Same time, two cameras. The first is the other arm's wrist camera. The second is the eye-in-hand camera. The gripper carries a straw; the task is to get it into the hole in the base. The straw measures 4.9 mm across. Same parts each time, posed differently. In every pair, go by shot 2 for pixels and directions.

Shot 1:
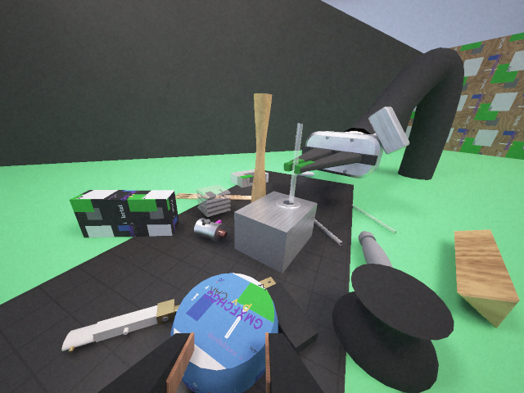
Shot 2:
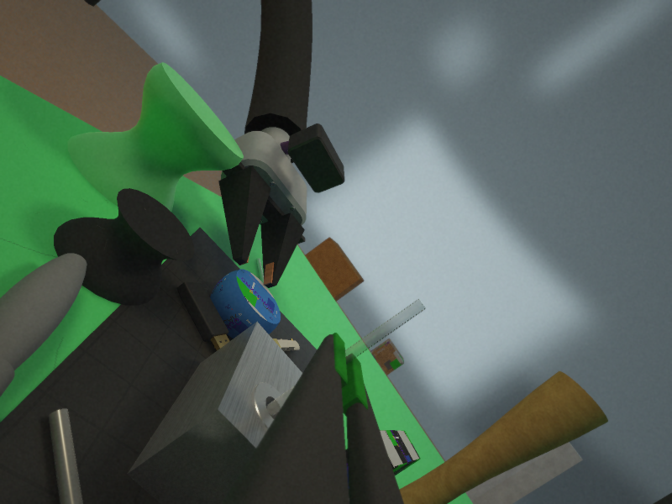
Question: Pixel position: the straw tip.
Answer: [270, 409]
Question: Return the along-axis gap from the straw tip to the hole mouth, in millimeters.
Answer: 0.1 mm

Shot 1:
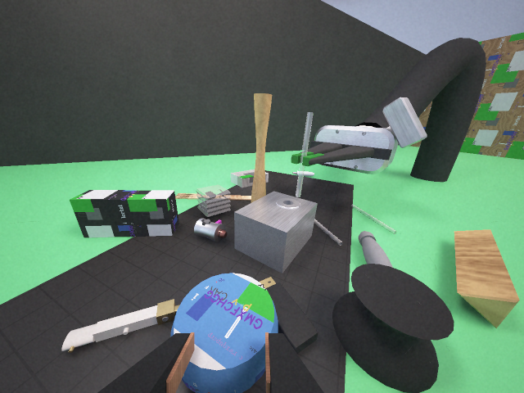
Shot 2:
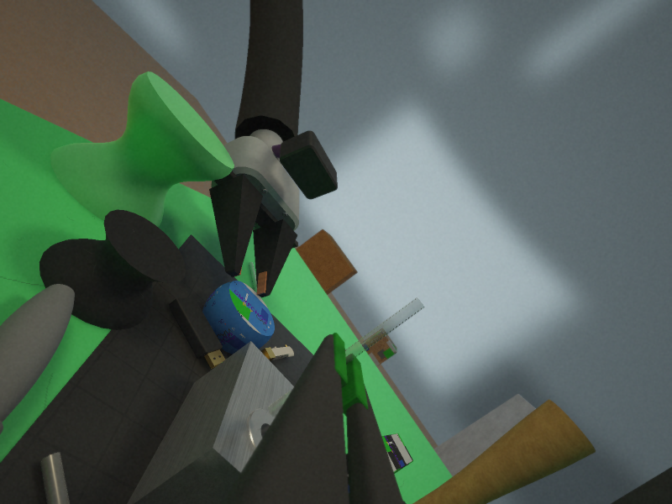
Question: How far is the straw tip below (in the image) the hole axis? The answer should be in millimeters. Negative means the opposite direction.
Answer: -7.6
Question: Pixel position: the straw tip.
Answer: [271, 411]
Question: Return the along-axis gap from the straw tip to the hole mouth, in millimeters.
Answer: 9.3 mm

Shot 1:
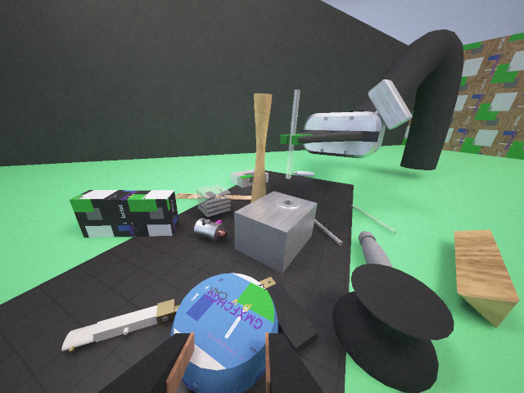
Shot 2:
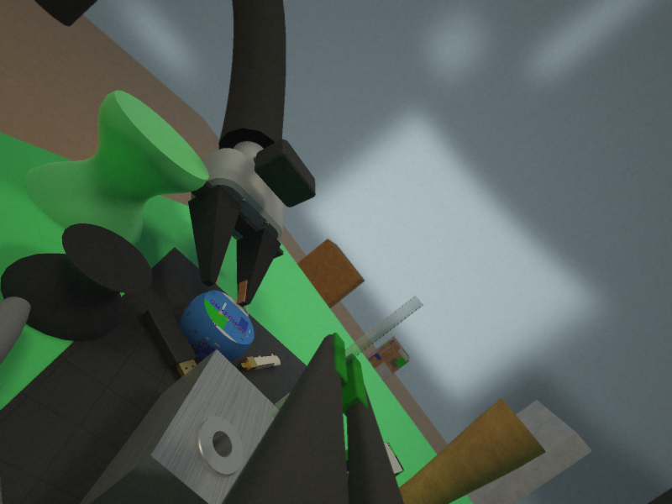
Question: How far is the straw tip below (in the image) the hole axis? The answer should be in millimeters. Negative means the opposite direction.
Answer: 2.7
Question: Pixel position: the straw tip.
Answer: [273, 412]
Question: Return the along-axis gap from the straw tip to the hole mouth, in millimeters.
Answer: 26.1 mm

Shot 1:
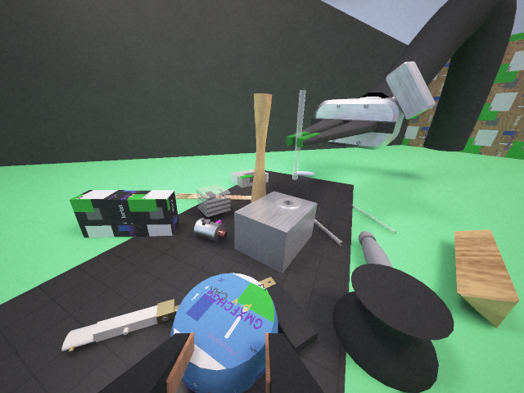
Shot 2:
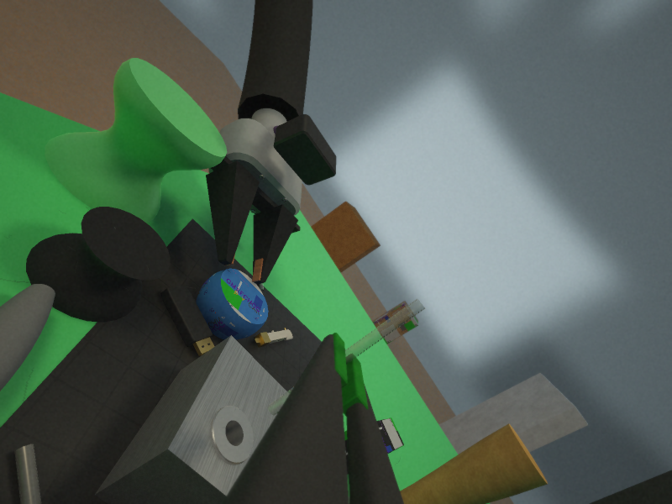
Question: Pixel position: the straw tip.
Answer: [272, 409]
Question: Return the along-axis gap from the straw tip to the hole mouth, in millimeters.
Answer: 25.6 mm

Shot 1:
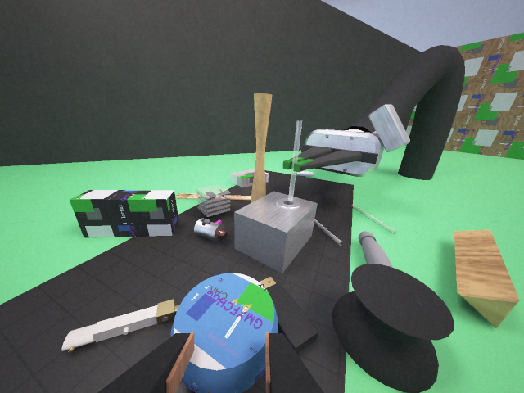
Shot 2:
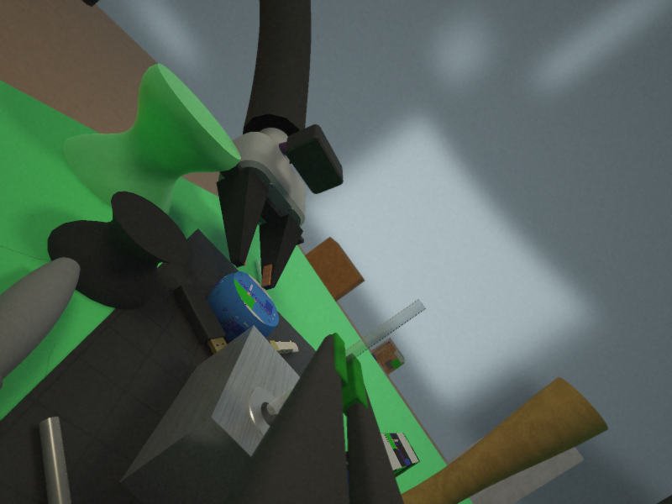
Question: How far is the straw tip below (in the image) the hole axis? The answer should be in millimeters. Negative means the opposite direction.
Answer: -1.3
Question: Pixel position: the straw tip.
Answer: [270, 409]
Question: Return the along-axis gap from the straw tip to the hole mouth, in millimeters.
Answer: 2.3 mm

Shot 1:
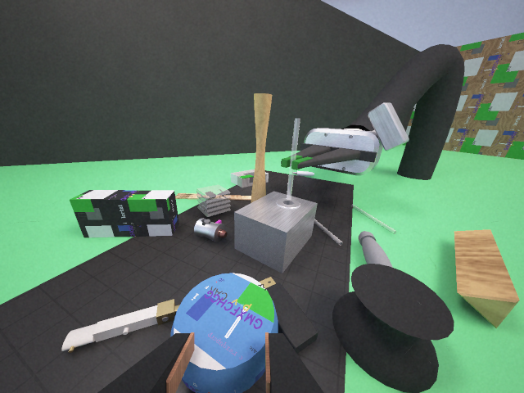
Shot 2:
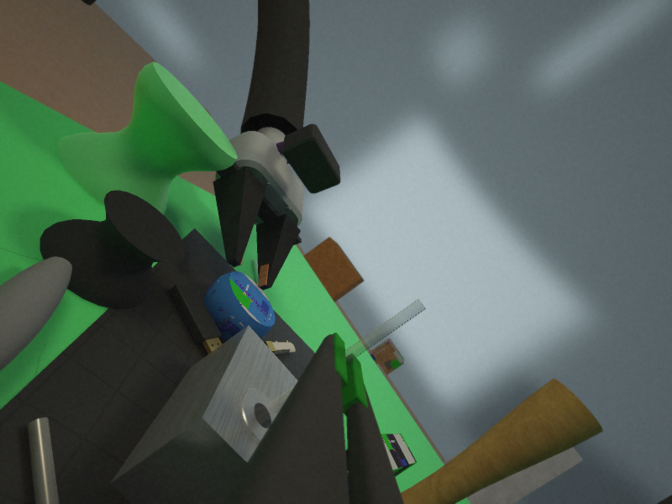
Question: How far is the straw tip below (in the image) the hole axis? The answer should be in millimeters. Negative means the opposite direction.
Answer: 0.0
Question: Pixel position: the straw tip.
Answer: [270, 409]
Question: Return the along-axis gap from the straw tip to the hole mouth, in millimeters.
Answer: 4.2 mm
